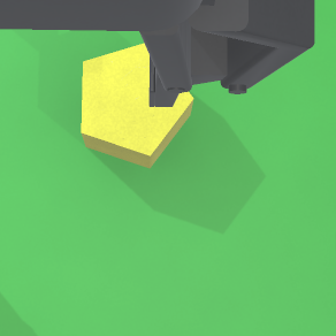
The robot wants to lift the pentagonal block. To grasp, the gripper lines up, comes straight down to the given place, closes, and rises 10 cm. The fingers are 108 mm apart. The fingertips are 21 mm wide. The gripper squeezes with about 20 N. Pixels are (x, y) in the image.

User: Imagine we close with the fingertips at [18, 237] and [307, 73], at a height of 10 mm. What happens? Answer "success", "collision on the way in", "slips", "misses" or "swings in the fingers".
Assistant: success
